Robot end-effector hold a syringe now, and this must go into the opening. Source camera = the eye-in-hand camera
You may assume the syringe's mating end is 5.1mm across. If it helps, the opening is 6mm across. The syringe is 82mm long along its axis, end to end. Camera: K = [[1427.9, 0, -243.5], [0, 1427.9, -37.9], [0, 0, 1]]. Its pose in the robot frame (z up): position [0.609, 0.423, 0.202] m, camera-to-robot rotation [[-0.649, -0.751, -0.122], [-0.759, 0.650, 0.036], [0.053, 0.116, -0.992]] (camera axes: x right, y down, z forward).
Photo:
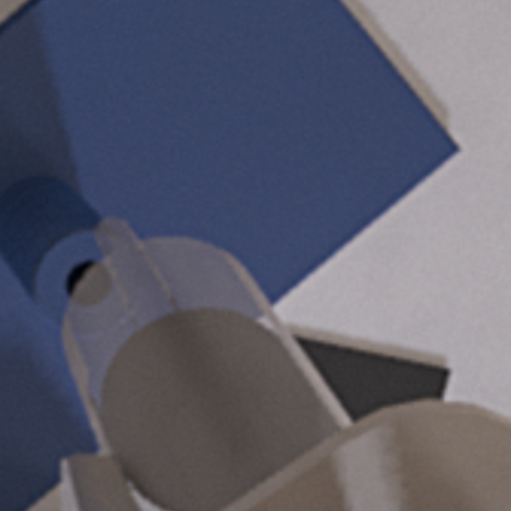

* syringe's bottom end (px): [112, 232]
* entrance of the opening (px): [88, 283]
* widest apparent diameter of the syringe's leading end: 34 px
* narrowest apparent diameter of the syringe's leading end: 30 px
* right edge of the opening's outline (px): [112, 282]
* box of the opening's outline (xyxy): [65, 260, 112, 306]
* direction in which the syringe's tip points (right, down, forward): [0.01, -0.26, 0.97]
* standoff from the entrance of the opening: 7.1 mm
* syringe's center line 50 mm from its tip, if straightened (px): [285, 407]
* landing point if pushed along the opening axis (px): [95, 214]

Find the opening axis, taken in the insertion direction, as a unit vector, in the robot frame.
[0.00, 0.00, -1.00]

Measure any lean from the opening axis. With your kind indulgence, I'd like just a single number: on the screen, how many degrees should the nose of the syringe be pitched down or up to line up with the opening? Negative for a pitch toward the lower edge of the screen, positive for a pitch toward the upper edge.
-8.2°

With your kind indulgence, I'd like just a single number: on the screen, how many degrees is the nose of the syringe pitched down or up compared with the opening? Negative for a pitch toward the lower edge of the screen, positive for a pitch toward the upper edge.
+8.2°

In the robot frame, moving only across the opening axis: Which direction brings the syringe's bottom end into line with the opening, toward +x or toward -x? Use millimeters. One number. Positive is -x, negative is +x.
+6.4

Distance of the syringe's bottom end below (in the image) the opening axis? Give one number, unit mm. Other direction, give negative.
-8.9

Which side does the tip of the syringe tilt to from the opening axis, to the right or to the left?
right

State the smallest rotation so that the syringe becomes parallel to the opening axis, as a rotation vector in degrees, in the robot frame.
[8, 4, 0]

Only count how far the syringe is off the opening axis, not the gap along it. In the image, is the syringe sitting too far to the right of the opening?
Yes

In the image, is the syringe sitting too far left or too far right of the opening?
Right

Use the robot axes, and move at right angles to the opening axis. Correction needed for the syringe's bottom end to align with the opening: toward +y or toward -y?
+y
